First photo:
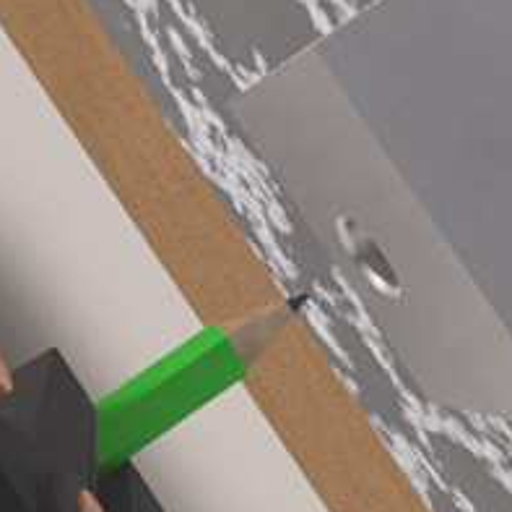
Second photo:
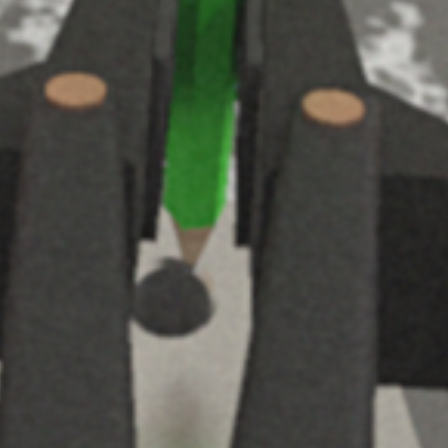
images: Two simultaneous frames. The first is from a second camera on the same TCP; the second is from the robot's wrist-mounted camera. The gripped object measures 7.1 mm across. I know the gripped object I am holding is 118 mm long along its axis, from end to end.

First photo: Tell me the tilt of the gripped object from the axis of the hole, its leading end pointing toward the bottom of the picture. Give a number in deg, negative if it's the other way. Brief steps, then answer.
Leading end at (307, 294)
20 mm back along its center line: (163, 395)
If it were straight, that would be at (164, 397)
The difference has a component of 2.5 px toward the top of the picture
At about 9.16 px/mm, that's 2.5 / 9.16 = 0.3 mm
Its back end leans asin(0.3 / 20) = 1° that way, so its leading end points toward the bottom of the picture
Final answer: 1

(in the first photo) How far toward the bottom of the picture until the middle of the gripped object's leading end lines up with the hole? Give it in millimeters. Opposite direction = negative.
0.4

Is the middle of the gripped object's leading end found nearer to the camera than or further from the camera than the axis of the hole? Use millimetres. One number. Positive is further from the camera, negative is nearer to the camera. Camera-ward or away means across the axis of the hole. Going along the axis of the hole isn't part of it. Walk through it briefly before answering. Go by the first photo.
The first photo: leading end at (307, 294), hole at (367, 256)
The second photo: leading end at (189, 272), hole at (170, 296)
Let g be the gap along the axis, d the offset away from the first photo's camera, and s the offset downward in the first photo
s ≈ -0.4 mm
In the first photo it looks 7.9 mm out along the axis: 0.96 g + 0.28 d = 7.9
In the second photo it looks 2.6 mm out along the axis: 0.62 g + 0.74 d - 0.28 s = 2.6
Solving: g = 9.6 mm, d = -4.7 mm
Final answer: -4.7

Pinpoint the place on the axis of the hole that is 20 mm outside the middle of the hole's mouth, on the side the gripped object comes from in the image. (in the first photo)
(231, 354)

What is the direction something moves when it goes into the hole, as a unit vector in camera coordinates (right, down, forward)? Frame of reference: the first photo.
[0.82, -0.55, 0.13]

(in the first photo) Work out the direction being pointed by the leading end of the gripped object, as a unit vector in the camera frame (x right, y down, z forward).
[0.83, -0.54, 0.12]

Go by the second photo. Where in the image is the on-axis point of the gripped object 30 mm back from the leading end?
(205, 76)

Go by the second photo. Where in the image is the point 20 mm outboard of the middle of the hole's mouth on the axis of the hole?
(176, 178)

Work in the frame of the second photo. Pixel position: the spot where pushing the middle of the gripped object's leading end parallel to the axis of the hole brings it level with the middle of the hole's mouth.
(186, 327)

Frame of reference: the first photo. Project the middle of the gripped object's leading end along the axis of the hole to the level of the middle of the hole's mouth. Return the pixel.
(374, 247)

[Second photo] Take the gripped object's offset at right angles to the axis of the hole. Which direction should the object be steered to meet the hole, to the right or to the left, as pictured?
It should be steered to the left.

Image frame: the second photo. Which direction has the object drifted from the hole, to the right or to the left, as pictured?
It has drifted to the right.

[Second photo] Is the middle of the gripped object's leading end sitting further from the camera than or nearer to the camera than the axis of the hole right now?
Nearer

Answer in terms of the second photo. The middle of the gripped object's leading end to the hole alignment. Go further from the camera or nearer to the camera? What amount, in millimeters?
Further, 4.1 mm

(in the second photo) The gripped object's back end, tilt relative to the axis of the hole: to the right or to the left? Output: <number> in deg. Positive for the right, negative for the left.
1
